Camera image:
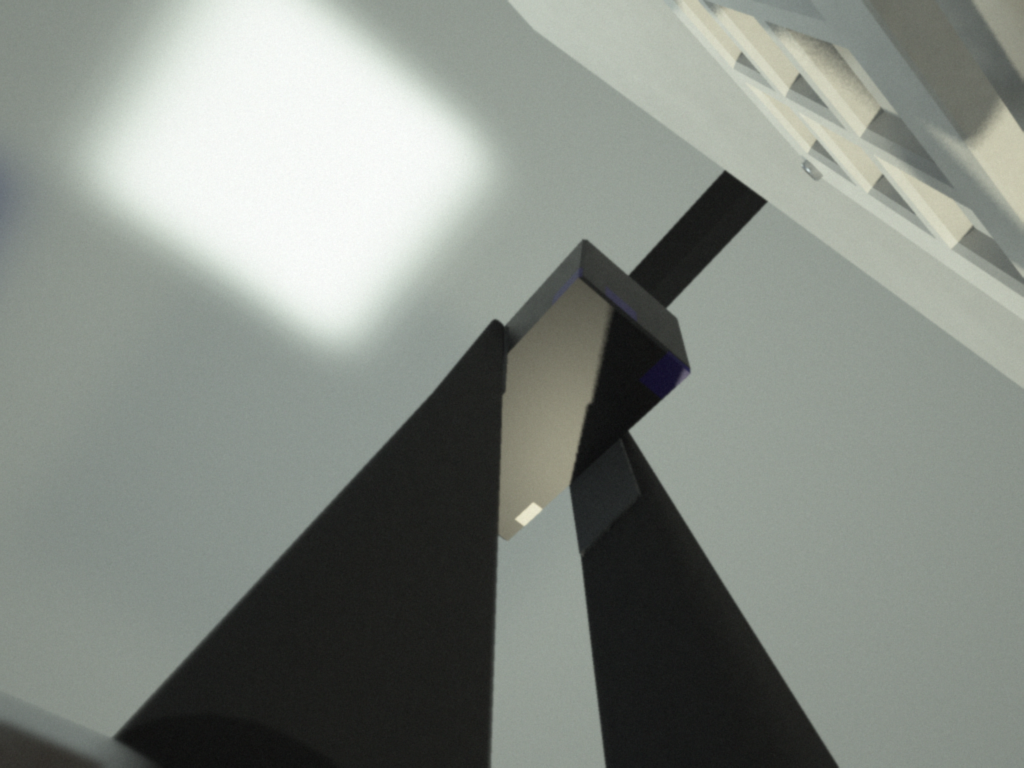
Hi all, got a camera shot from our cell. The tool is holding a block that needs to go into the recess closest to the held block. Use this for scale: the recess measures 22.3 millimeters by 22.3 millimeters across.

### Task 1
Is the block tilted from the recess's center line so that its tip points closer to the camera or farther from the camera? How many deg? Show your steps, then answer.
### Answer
If it were straight, the block would be seen about 100° from end-on
It's seen about 102° from end-on
Its tail end leans 102 - 100 = 2° farther from the camera, so its tip points closer to the camera
Answer: Closer, 2°
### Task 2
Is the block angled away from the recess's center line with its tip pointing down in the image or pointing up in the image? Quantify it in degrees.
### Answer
Up, 2°
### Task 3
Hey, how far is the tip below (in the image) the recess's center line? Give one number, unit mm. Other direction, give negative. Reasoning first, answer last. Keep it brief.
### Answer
Tip at (635, 299), recess at (854, 100)
Gap along the axis ≈ 38.9 mm
Pushed straight in, it lands at (849, 93)
Its miss has a component of 9.0 px up in the image
Scale that way ≈ 7.57 px/mm
Offset = 9.0 / 7.57 = 1.2 mm
Answer: -1.2
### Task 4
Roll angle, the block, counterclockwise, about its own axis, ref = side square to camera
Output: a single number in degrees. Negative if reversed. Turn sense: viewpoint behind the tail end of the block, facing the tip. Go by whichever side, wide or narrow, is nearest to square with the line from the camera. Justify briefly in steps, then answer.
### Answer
Across its tip, its midline runs from (585, 256) to (683, 341)
Square to the camera, that would run from (587, 253) to (683, 345)
So it's rolled about 15° clockwise
Answer: -15
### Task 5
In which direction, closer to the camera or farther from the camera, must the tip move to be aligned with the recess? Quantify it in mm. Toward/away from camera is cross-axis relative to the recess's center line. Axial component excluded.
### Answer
Farther, 0.6 mm
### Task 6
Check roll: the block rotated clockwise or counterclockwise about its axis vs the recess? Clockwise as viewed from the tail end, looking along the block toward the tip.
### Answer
Counterclockwise
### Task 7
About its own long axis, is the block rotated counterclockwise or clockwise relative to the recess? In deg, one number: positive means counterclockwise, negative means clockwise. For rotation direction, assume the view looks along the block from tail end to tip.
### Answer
14
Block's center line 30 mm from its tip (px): (511, 425)
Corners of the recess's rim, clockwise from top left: (772, 28), (848, 55), (945, 180), (859, 134)
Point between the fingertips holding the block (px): (537, 391)
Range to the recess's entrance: 11.1 cm
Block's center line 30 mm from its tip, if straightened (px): (505, 423)
